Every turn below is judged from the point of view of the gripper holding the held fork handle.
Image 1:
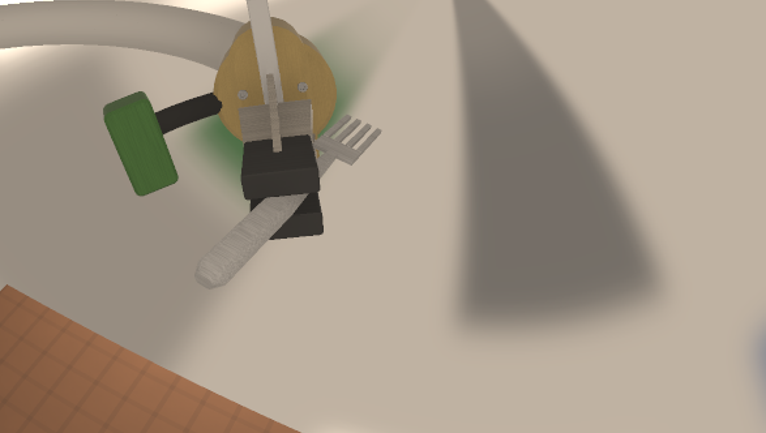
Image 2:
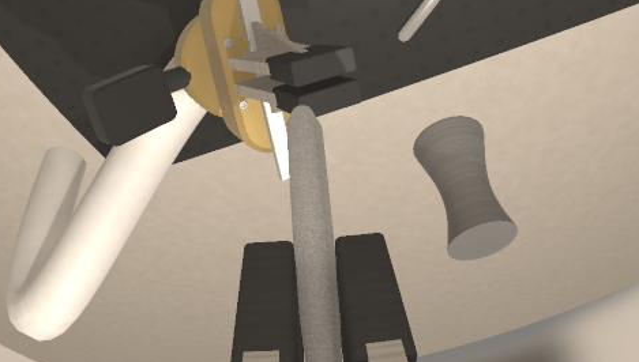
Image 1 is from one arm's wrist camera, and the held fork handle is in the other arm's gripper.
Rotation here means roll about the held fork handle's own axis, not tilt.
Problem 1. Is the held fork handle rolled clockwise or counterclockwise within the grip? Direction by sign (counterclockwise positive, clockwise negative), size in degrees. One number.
19
